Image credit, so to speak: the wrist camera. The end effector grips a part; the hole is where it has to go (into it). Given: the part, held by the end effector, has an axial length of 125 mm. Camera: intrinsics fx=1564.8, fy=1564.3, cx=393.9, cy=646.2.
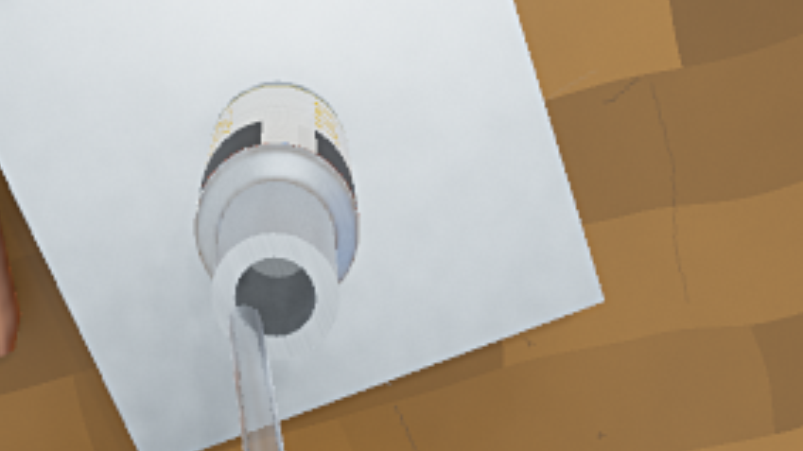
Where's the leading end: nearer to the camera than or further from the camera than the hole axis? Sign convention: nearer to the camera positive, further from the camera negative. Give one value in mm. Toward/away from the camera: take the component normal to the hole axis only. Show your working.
Leading end at [244, 321], hole at [275, 297]
Gap along the axis ≈ 3.0 mm
Pushed straight in, it lands at [244, 315]
Its miss has a component of 19.7 px further from the camera
Scale that way ≈ 6.86 px/mm
Offset = 19.7 / 6.86 = 2.9 mm
Answer: -2.9
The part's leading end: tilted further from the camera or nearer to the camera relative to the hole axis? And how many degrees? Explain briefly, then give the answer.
If it were straight, the part would be seen about 18° from end-on
It's seen about 21° from end-on
Its tail end leans 21 - 18 = 3° further from the camera, so its leading end points nearer to the camera
Answer: Nearer, 3°
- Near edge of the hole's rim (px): [277, 257]
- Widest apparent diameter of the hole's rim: 81 px
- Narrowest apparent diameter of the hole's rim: 78 px
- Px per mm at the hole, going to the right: 7.1
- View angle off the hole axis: 17°
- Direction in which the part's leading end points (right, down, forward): [-0.13, -0.54, 0.83]
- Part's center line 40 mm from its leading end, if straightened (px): [235, 426]
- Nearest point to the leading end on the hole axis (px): [275, 304]
